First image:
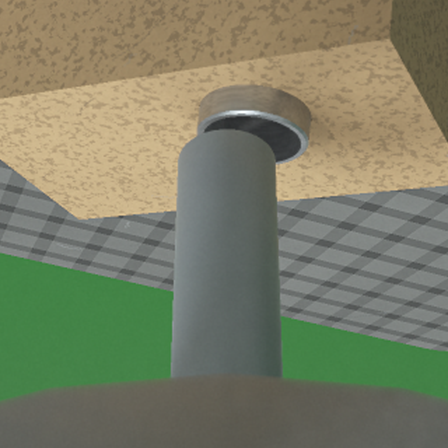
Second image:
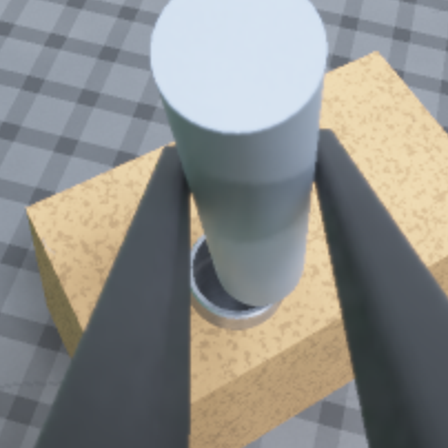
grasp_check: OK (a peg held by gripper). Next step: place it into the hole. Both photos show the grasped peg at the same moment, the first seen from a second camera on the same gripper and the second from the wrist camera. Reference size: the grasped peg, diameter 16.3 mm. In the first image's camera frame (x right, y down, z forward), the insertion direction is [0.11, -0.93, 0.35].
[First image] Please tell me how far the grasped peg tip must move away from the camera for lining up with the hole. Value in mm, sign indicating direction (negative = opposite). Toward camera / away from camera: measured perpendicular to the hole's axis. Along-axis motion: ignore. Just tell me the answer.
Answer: +1.0
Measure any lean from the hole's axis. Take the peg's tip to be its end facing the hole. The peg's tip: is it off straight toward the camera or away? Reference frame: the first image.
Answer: Away, by 15°.
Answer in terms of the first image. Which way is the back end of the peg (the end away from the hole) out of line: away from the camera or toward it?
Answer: Toward it
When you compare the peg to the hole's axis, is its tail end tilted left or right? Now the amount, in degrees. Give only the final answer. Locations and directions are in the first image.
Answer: Right, 6 degrees
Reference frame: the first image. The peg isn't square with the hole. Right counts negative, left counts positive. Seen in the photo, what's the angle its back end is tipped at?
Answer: -6°
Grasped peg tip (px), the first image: (226, 163)
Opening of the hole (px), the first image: (252, 140)
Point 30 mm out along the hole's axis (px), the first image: (232, 307)
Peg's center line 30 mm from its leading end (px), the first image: (226, 312)
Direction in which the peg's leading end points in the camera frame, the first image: [0.00, -0.81, 0.58]
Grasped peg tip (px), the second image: (259, 259)
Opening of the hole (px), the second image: (237, 267)
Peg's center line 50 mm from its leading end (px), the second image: (252, 183)
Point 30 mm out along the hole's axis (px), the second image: (246, 181)
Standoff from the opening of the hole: 5.2 mm
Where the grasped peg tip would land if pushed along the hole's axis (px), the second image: (257, 272)
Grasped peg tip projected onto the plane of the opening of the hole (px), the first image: (230, 135)
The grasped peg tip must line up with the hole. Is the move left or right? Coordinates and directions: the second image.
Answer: Left
